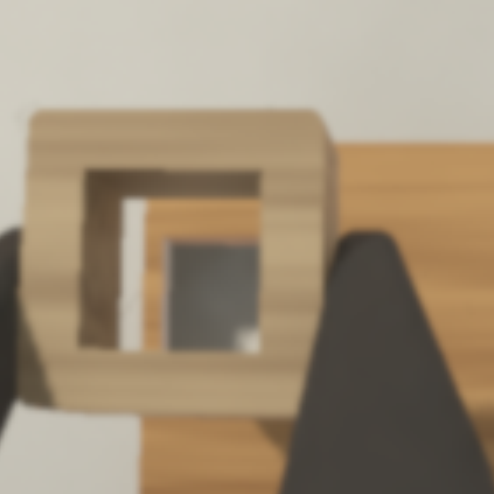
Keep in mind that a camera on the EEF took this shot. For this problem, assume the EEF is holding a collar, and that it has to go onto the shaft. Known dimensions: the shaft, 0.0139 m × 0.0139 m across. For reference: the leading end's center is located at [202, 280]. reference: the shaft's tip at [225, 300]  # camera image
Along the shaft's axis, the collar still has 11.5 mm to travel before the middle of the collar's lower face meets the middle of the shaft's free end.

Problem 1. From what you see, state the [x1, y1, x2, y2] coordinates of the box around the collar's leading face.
[65, 145, 340, 419]
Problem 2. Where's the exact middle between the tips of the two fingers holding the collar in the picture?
[199, 263]
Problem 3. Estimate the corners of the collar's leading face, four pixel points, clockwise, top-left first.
[74, 145], [340, 146], [339, 419], [65, 413]
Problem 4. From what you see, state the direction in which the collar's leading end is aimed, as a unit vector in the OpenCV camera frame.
[0.01, 0.31, 0.95]
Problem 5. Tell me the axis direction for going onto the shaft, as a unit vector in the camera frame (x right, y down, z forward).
[0.01, 0.31, 0.95]
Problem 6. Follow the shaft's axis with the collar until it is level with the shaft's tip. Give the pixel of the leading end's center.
[220, 292]
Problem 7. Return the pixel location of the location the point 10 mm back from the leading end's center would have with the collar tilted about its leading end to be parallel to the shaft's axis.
[184, 269]
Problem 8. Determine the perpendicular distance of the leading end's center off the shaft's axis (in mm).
1.0
